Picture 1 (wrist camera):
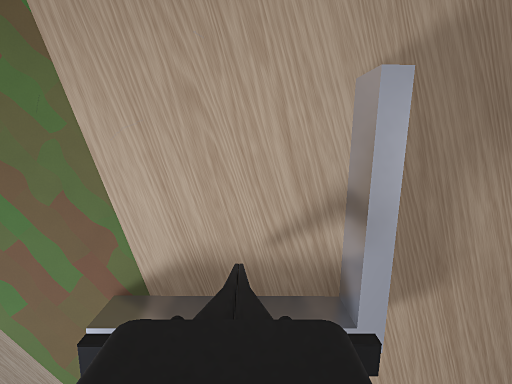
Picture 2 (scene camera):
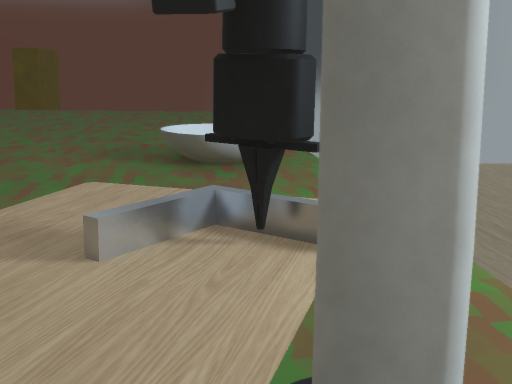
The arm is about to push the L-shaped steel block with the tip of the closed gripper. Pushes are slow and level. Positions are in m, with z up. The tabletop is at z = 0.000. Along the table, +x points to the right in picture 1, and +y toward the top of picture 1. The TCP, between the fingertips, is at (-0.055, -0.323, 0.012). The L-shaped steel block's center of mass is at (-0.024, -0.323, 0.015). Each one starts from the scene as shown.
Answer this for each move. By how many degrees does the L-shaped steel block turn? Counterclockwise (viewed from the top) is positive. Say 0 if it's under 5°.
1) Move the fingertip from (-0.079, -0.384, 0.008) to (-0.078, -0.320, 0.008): -22
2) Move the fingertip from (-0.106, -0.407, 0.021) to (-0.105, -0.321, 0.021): -20
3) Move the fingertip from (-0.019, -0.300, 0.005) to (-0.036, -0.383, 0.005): 0
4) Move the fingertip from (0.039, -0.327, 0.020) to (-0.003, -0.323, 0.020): 0
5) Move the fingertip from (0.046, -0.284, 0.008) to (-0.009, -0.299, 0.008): 7
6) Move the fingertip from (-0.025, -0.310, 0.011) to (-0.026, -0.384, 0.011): 0
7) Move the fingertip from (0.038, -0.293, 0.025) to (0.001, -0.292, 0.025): 7
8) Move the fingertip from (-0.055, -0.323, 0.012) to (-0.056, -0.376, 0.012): 11
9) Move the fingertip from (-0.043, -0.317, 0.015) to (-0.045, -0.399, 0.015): 12
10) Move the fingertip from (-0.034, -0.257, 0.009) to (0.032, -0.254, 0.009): -14
